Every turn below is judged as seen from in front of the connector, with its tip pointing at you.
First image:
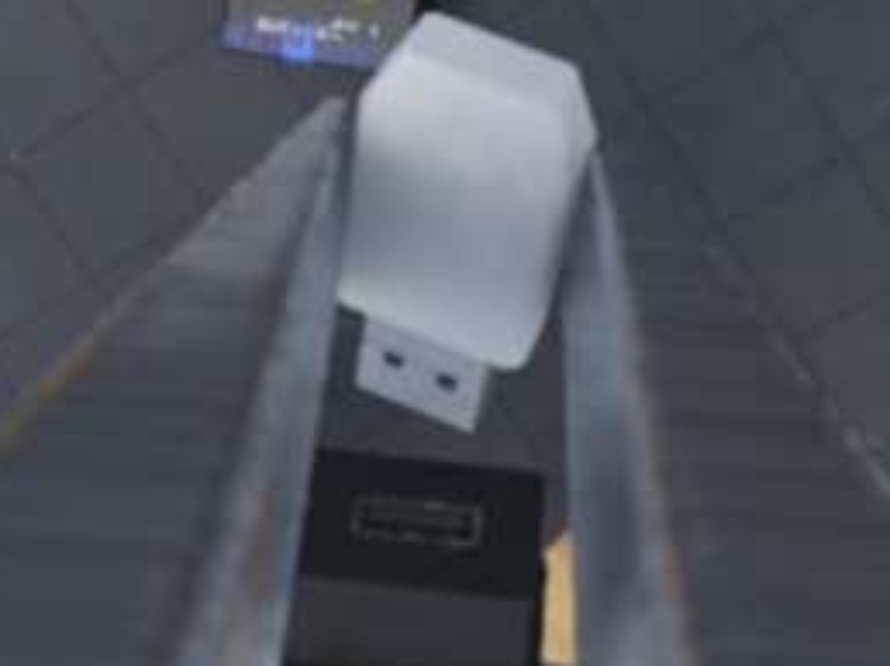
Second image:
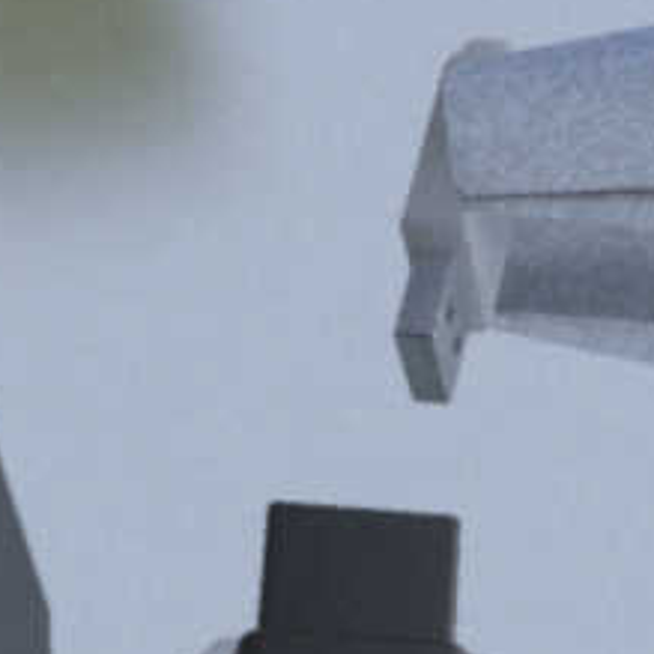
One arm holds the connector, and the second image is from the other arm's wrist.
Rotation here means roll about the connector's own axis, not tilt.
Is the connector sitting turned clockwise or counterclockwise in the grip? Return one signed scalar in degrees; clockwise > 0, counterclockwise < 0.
-19
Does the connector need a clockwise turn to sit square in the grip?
Yes
